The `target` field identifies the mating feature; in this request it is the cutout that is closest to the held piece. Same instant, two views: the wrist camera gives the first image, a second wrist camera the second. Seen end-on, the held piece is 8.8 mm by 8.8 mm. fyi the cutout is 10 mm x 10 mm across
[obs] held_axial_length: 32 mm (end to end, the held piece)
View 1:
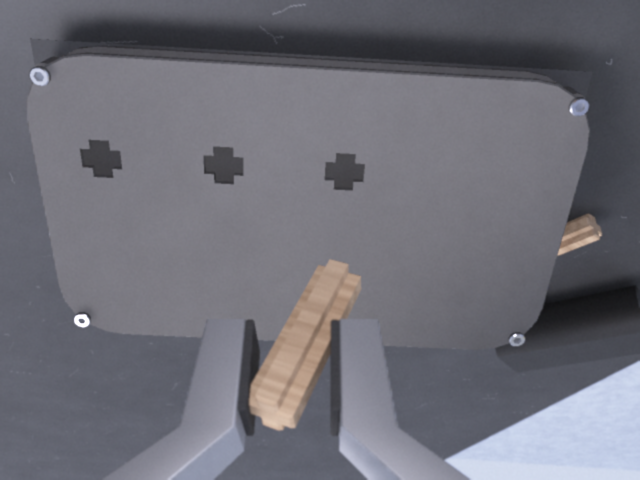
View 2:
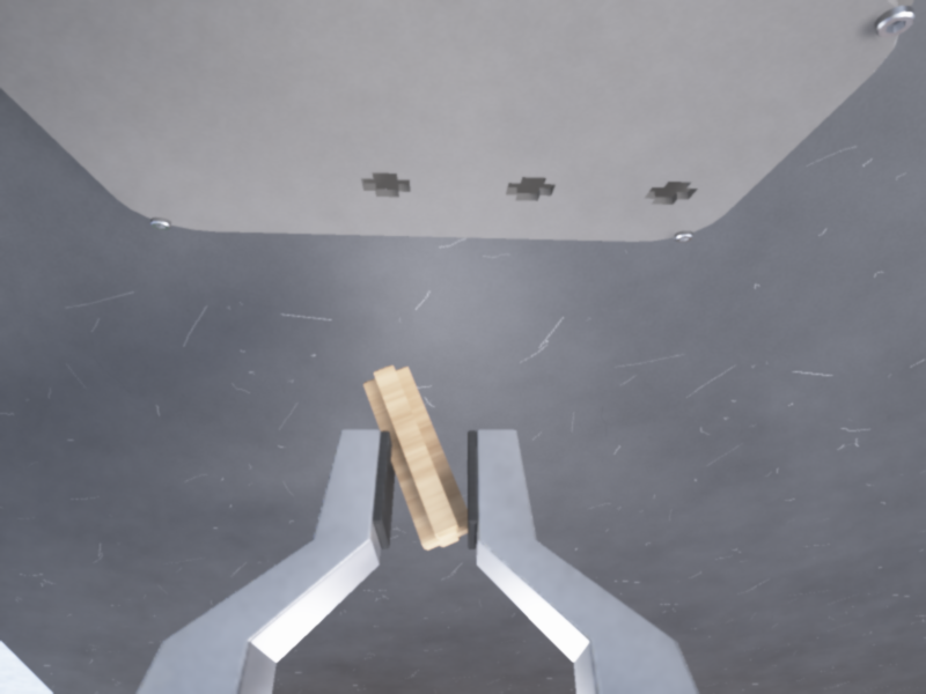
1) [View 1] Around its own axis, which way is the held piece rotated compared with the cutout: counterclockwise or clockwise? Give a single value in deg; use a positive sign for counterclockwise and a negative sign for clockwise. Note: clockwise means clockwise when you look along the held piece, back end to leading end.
3

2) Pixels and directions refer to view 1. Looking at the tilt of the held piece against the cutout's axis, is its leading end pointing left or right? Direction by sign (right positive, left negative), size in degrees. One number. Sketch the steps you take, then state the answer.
Leading end at (340, 275)
30 mm back along its center line: (273, 405)
If it were straight, that would be at (345, 382)
The difference has a component of 76.0 px left
At about 6.38 px/mm, that's 76.0 / 6.38 = 11.9 mm
Its back end leans asin(11.9 / 30) = 23° that way, so its leading end points right
Answer: 23

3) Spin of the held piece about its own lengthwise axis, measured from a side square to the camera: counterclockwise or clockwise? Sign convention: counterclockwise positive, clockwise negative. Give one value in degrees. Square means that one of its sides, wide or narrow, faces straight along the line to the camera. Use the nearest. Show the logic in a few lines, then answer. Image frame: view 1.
Across its leading end, its midline runs from (322, 270) to (359, 280)
Square to the camera, that would run from (323, 266) to (358, 284)
So it's rolled about 20° counterclockwise
Answer: 20

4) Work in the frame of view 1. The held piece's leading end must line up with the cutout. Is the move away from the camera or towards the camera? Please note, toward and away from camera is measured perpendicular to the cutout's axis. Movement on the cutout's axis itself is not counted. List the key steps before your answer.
View 1: leading end at (340, 275), cutout at (344, 172)
View 2: leading end at (386, 377), cutout at (386, 185)
Let g be the gap along the axis, d the offset away from view 1's camera, and s the offset to the right in view 1
s ≈ -2.1 mm
In view 1 it looks 19.9 mm out along the axis: 0.38 g + 0.92 d + 0.02 s = 19.9
In view 2 it looks 34.8 mm out along the axis: 0.88 g - 0.47 d + 0.1 s = 34.8
Solving: g = 42.1 mm, d = 4.3 mm
Answer: Towards

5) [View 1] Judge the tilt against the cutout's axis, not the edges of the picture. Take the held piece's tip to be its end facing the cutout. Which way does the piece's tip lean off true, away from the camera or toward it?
Toward

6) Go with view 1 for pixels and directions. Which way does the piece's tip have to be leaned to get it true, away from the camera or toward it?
Away
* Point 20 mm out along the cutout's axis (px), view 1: (347, 206)
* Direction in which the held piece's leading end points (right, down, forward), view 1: [0.38, -0.66, 0.65]
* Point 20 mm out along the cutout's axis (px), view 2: (383, 274)
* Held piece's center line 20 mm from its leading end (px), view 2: (423, 472)
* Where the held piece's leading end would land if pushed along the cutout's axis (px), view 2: (392, 175)
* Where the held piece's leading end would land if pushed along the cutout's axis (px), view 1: (337, 187)

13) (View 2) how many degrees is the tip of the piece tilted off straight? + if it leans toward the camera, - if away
-20°

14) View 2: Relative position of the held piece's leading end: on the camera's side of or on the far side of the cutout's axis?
Camera's side

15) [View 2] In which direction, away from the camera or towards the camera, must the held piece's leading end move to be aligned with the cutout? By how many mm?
4.4 mm away
